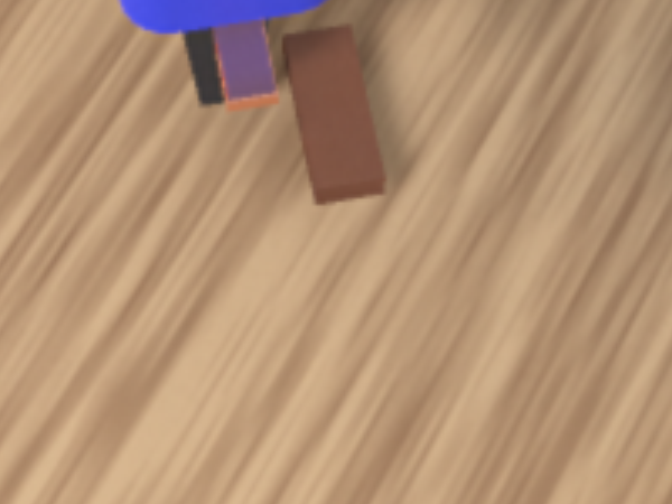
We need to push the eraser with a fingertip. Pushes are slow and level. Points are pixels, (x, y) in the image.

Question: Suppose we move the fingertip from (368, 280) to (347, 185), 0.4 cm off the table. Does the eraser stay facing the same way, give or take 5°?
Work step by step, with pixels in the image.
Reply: In the image, it goes mostly up.
The center of mass is at (333, 113).
The push's line passes through the center of mass.
Pushing up, through the center of mass, slides it with almost no turn.
Answer: Yes.
